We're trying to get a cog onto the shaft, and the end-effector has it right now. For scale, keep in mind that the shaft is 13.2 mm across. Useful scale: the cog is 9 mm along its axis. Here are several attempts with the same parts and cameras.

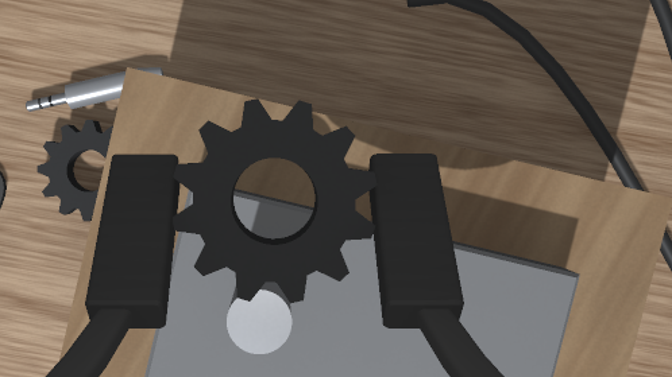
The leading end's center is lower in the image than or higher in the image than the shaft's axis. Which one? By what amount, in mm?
higher, 26.4 mm
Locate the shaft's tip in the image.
(259, 322)
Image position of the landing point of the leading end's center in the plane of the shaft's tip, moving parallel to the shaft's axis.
(274, 191)
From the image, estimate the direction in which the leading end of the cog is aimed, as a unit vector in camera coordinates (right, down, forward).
[0.01, -0.05, 1.00]

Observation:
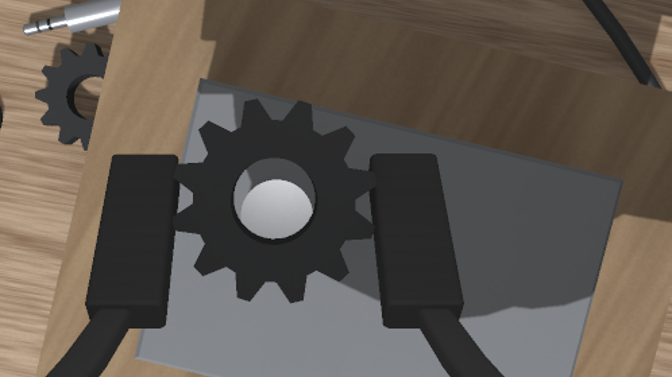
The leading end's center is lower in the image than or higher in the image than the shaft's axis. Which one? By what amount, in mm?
higher, 3.8 mm
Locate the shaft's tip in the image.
(276, 215)
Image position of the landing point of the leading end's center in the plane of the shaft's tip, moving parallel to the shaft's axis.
(274, 194)
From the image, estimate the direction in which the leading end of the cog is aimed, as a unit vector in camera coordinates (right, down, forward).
[0.01, -0.05, 1.00]

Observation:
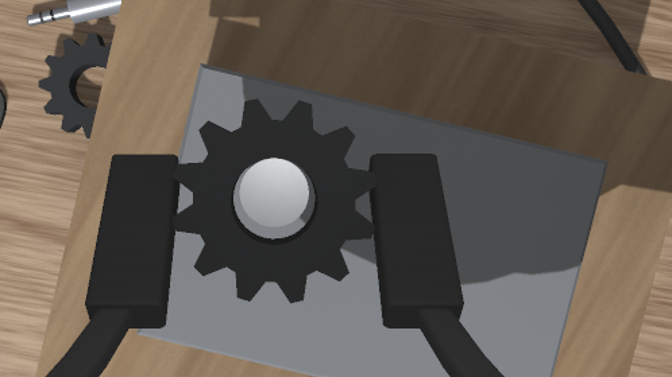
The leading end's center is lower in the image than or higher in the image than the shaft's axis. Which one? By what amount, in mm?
0.0 mm
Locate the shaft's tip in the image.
(274, 192)
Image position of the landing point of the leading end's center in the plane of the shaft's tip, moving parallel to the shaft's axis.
(274, 192)
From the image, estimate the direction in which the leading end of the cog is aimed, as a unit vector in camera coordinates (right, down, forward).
[0.01, -0.05, 1.00]
